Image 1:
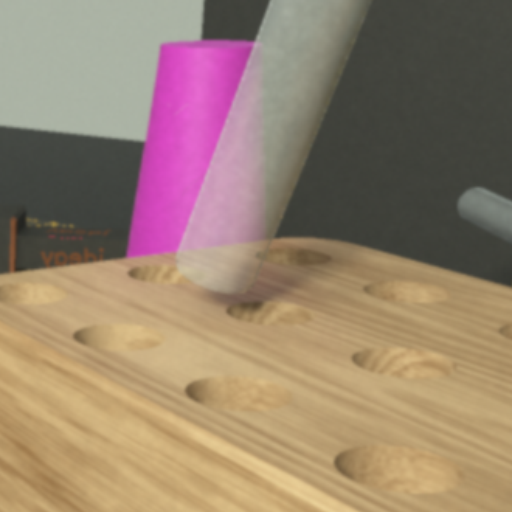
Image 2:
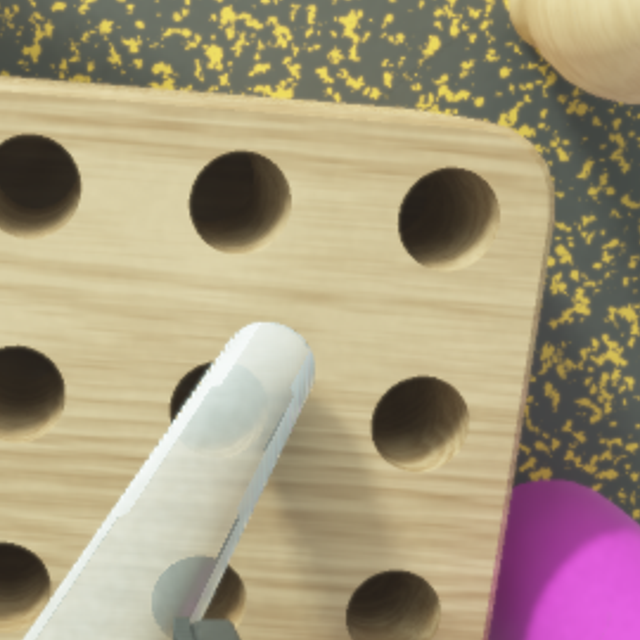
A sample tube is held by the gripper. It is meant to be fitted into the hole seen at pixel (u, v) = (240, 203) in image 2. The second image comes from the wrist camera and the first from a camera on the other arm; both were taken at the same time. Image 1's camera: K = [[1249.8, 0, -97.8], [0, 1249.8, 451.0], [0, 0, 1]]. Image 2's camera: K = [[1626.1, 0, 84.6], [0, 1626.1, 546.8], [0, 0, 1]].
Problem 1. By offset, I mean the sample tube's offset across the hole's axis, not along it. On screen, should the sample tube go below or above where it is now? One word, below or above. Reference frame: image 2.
above

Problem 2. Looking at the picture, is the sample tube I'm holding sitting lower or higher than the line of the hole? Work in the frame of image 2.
lower

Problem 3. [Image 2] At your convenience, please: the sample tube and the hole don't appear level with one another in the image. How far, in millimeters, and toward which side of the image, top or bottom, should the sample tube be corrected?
Toward the top, 18.9 mm

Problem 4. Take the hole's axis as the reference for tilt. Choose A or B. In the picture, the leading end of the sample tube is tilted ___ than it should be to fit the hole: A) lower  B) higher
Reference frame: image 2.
B

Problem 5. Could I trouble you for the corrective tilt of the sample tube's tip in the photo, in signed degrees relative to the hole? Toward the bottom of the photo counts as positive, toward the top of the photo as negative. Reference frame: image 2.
+7°

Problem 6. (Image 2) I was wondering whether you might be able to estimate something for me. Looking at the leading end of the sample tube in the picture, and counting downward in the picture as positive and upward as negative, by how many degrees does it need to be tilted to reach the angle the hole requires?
+7°

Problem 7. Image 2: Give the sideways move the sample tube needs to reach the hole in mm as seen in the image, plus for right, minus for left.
-3.5 mm

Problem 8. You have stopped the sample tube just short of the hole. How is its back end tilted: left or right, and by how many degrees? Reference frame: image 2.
Left, 16°
